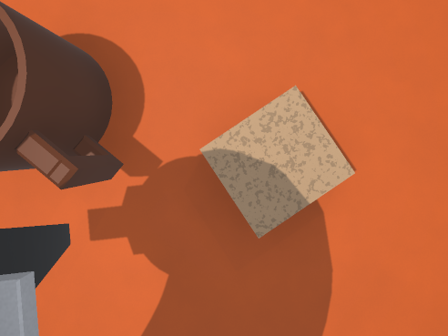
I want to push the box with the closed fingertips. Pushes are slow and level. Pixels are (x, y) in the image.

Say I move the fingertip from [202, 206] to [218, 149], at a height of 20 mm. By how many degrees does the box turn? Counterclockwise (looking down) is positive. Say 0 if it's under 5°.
-19
